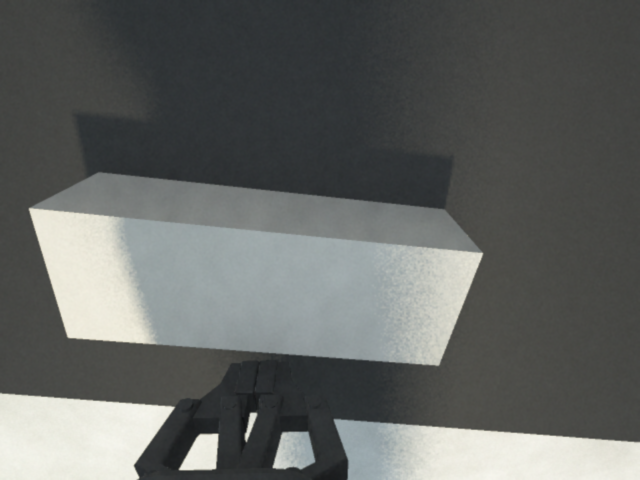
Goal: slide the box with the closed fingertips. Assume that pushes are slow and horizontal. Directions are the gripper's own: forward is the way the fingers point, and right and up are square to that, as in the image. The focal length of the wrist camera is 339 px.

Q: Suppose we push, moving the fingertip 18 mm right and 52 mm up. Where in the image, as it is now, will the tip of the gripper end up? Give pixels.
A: [297, 259]

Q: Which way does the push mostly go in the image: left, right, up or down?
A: up

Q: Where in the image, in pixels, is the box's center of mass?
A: [269, 269]

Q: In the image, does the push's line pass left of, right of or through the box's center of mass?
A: Right of it

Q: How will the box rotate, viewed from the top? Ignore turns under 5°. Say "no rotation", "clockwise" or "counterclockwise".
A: counterclockwise

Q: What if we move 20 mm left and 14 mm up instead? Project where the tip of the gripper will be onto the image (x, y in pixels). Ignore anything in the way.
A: [206, 346]
